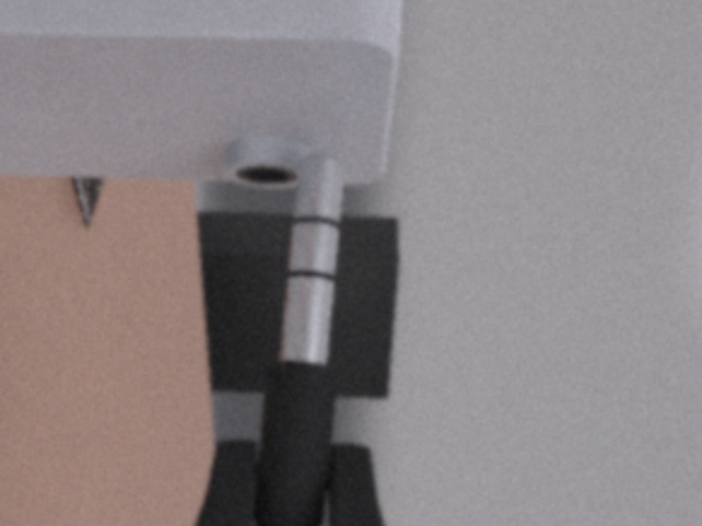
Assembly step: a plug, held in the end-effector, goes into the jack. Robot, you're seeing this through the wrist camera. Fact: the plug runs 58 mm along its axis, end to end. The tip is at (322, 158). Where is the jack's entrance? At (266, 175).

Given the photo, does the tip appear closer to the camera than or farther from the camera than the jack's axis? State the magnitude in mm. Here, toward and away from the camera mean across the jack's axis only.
closer, 10 mm

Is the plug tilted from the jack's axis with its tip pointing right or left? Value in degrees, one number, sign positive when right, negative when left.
3

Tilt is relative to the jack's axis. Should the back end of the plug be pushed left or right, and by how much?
Right, 3°

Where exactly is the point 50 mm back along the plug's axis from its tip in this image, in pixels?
(289, 510)

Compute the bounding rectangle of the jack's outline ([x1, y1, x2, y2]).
[244, 168, 288, 182]

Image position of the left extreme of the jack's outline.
(244, 174)

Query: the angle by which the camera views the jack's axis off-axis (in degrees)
73°

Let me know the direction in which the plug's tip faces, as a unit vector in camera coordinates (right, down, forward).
[0.09, -1.00, 0.00]

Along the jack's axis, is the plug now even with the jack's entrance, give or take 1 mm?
yes

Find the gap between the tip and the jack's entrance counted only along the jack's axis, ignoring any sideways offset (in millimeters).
0 mm

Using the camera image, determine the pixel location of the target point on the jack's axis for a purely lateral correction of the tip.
(266, 177)

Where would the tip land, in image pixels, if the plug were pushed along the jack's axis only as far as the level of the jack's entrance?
(322, 156)

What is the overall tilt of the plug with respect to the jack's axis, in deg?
3°
